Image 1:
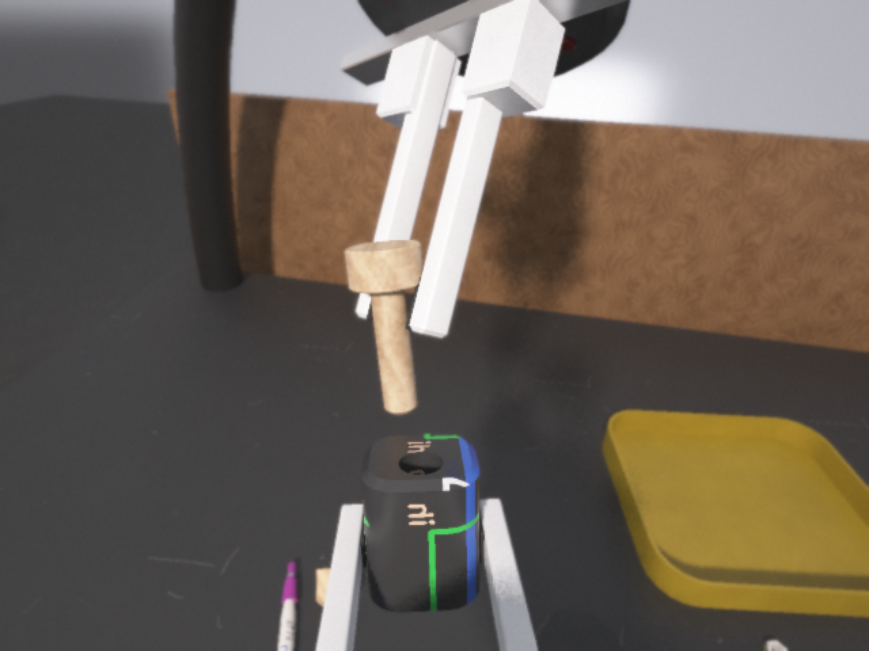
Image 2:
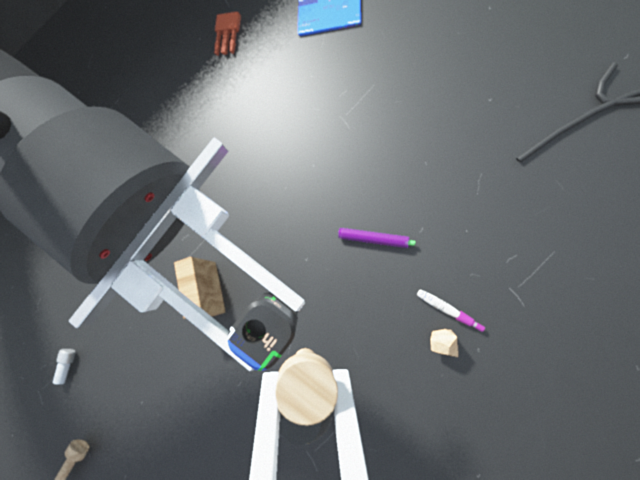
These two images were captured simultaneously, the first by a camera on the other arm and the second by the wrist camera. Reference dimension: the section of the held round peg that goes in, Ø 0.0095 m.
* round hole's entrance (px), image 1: [420, 462]
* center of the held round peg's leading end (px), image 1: [401, 408]
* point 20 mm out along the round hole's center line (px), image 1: [418, 385]
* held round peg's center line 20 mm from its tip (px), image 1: [393, 343]
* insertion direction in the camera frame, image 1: [0.03, 0.97, 0.25]
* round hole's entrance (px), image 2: [253, 331]
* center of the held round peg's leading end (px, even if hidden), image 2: [305, 359]
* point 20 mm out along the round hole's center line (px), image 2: [246, 342]
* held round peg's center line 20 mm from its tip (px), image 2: [305, 370]
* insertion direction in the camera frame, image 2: [-0.01, 0.04, 1.00]
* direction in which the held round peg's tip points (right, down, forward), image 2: [-0.03, 0.11, 0.99]
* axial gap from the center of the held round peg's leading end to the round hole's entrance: 2.9 mm
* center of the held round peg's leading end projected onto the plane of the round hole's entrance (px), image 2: [305, 357]
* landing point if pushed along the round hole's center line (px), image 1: [401, 418]
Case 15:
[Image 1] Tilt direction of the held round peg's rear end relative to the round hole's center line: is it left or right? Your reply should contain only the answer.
left
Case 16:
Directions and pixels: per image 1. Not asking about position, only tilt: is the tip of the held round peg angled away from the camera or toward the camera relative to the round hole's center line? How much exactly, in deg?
2 degrees away
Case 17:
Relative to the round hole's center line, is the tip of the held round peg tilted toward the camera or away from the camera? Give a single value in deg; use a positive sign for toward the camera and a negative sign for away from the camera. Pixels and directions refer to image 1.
-2
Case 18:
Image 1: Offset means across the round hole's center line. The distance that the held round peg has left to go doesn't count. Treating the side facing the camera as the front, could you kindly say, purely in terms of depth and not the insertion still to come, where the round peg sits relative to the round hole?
Behind it
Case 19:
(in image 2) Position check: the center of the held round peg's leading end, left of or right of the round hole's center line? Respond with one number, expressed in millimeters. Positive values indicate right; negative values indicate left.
23.0
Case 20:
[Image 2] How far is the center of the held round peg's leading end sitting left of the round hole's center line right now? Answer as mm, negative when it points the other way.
-23.0
